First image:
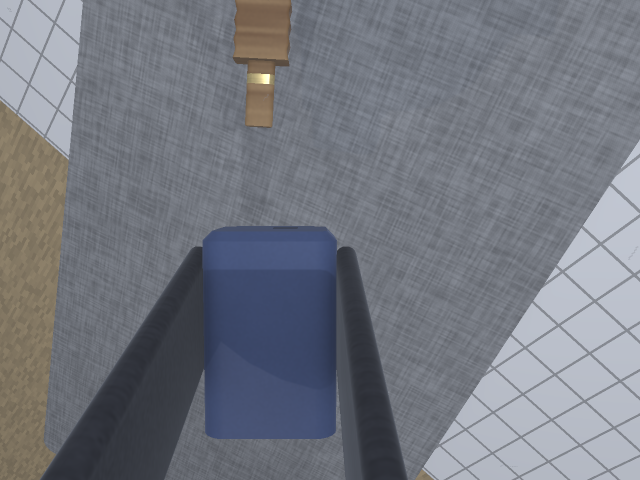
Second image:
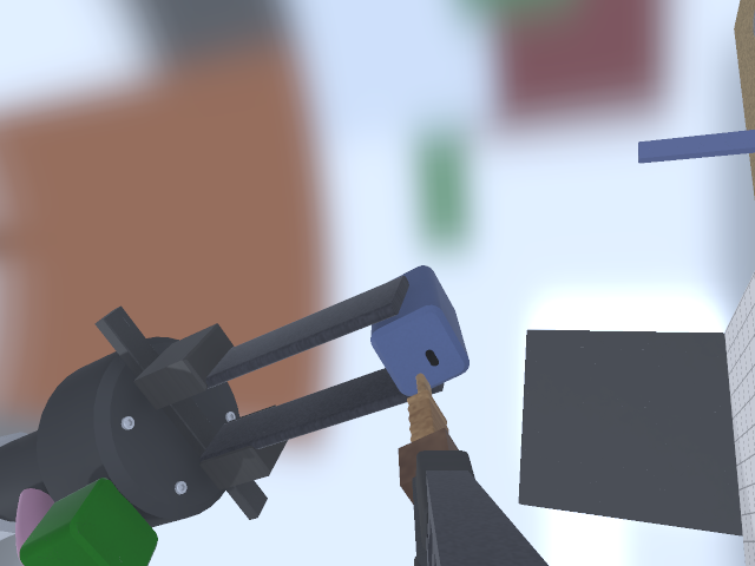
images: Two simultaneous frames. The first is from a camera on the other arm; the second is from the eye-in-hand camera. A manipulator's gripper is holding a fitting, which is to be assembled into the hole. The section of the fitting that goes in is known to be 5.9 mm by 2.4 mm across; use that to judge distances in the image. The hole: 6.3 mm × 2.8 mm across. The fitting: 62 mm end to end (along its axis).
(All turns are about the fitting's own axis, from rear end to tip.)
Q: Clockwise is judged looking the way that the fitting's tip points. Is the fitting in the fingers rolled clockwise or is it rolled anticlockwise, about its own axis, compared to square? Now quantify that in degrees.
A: 29° anticlockwise
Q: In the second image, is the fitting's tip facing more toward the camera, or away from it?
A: away
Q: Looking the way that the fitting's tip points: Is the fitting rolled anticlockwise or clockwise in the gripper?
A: anticlockwise
